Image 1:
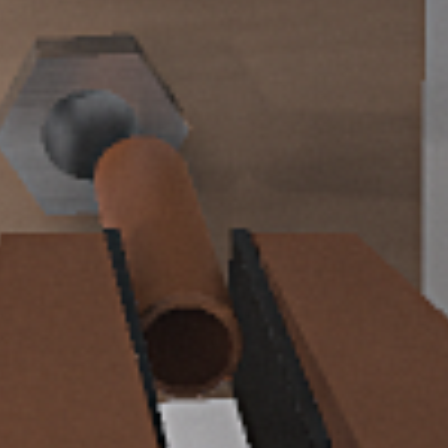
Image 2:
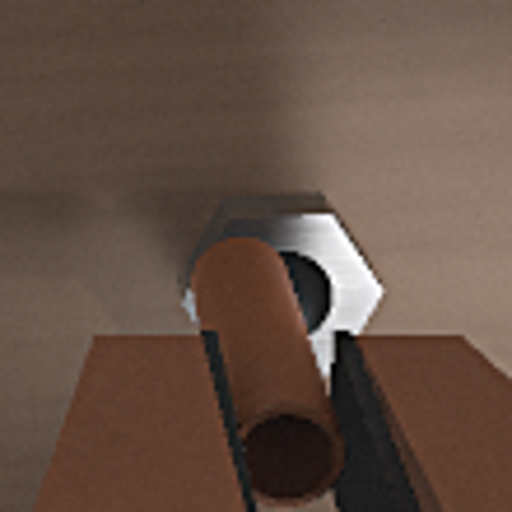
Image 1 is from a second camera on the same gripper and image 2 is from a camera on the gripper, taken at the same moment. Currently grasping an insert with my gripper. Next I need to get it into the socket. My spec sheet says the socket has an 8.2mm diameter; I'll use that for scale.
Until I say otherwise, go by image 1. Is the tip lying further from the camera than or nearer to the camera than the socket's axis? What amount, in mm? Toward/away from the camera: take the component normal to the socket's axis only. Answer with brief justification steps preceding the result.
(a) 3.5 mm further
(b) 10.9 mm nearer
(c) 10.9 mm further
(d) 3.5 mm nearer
Image 1: tip at (141, 179), socket at (91, 135)
Image 2: tip at (239, 282), socket at (282, 297)
Let g be the gap along the axis, d the offset away from image 1's camera, and s the offset to the right in image 1
s ≈ 3.1 mm
In image 1 it looks 4.2 mm out along the axis: 0.45 g + 0.89 d - 0.03 s = 4.2
In image 2 it looks -2.0 mm out along the axis: 0.5 g - 0.87 d - 0.07 s = -2.0
Solving: g = 2.6 mm, d = 3.5 mm
=> a
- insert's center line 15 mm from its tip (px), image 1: (168, 282)
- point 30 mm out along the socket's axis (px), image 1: (137, 356)
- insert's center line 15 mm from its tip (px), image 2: (268, 389)
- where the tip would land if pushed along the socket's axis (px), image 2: (235, 267)
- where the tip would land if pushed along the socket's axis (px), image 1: (137, 164)
